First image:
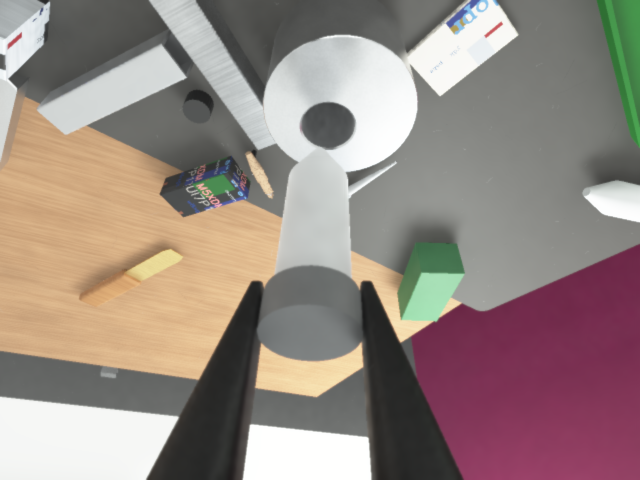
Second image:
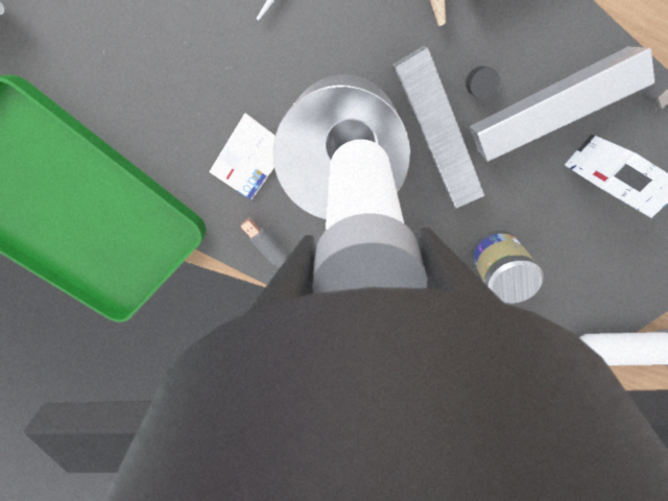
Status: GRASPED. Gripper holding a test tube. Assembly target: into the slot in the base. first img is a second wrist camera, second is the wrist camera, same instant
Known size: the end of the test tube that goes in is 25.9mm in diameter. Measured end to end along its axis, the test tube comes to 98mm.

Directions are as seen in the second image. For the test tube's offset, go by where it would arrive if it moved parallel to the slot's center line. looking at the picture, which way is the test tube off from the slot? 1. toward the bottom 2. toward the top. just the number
2

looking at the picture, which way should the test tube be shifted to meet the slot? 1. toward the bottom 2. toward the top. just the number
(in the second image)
1

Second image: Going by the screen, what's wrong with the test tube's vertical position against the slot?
It's high

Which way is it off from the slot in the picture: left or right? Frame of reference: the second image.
Right

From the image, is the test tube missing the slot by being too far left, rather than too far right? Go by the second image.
No

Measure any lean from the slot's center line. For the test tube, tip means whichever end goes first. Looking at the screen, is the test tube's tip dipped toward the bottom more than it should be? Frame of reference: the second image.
No

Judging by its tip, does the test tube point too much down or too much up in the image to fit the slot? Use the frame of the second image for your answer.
up

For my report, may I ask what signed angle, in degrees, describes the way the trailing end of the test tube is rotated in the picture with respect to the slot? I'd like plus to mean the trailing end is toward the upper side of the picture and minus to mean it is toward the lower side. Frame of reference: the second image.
-7°
